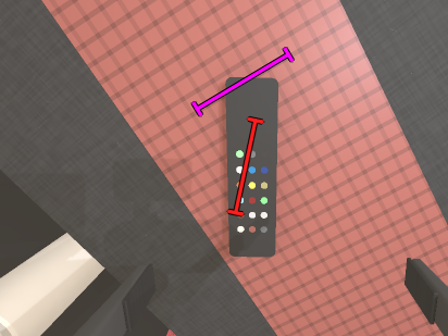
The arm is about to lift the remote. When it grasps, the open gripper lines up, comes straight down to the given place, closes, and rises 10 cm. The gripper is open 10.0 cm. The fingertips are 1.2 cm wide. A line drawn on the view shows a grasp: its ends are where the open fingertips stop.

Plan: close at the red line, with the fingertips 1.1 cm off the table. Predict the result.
A finger hits the remote on the way in.
